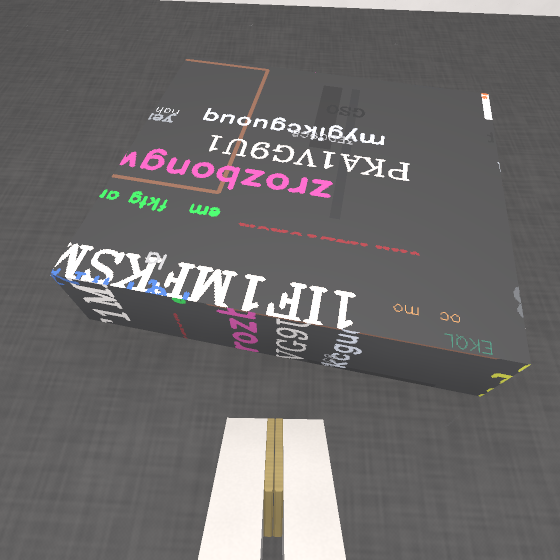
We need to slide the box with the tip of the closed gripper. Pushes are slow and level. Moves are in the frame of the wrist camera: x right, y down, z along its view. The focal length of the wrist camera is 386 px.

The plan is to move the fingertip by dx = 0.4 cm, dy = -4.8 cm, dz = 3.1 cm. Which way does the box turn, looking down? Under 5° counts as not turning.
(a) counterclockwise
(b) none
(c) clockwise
b
